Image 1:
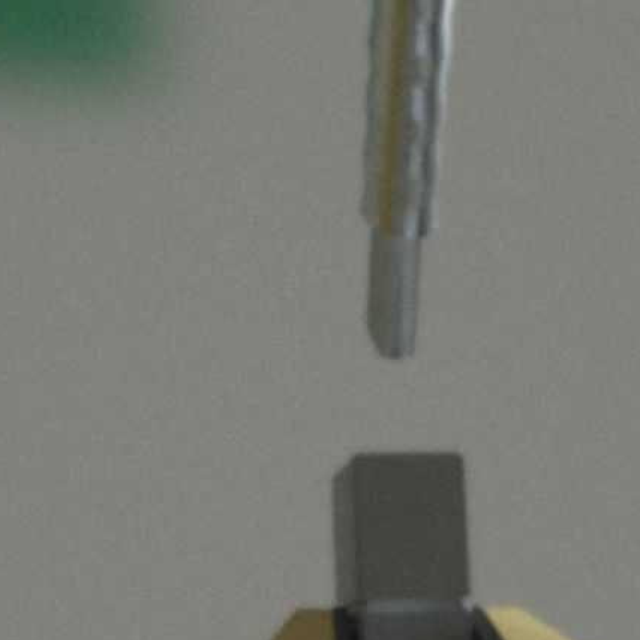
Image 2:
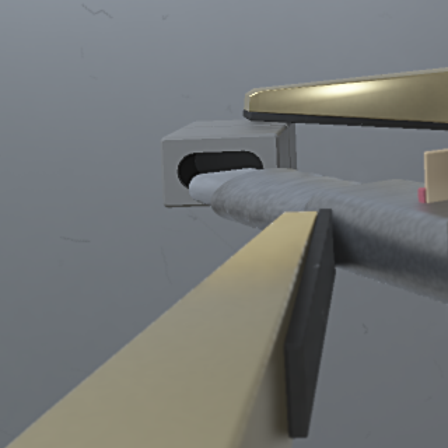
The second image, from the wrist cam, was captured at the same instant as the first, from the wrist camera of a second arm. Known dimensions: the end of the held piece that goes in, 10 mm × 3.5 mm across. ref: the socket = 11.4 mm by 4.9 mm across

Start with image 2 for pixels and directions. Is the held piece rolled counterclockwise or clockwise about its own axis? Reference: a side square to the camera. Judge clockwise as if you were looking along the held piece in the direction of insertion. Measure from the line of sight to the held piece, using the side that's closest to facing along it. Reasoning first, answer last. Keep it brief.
Across its tip, its midline runs from x=223, y=171 to x=224, y=197
Square to the camera, that would run from x=227, y=171 to x=220, y=197
So it's rolled about 20° counterclockwise
Answer: Counterclockwise
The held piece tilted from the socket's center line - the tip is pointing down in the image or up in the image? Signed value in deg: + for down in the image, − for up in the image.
1
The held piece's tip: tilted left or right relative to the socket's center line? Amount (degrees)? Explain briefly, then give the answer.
Tip at x=224, y=184
30 mm back along its center line: x=349, y=216
If it were straight, that would be at x=174, y=231
The difference has a component of 168.7 px right
At about 9.92 px/mm, that's 168.7 / 9.92 = 17.0 mm
Its tail end leans asin(17.0 / 30) = 35° that way, so its tip points left
Answer: 35 degrees left
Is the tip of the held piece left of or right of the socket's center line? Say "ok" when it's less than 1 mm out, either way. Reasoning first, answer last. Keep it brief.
Tip at x=224, y=184, socket at x=220, y=170
Gap along the axis ≈ 11.0 mm
Pushed straight in, it lands at x=237, y=172
Its miss has a component of 17.2 px right
Scale that way ≈ 7.34 px/mm
Offset = 17.2 / 7.34 = 2.3 mm
Answer: Right
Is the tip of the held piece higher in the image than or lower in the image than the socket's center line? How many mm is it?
0.2 mm lower
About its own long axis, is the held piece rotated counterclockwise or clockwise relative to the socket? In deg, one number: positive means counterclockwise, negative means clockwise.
0
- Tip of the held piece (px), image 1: x=390, y=340
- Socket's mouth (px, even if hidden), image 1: x=393, y=463
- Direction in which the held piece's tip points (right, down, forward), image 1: [-0.03, 0.90, 0.44]
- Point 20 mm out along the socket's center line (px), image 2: x=191, y=194
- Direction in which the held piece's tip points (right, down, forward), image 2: [-0.58, -0.02, 0.81]
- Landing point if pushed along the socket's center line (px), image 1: x=394, y=460
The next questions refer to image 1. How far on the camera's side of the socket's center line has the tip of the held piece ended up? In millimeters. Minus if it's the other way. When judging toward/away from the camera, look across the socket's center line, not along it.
2.3
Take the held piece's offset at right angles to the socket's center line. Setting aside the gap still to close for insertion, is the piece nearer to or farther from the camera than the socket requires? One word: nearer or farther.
nearer
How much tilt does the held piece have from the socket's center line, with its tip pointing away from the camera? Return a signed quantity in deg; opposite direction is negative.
34
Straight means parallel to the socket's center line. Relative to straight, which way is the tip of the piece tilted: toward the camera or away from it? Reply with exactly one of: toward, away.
away
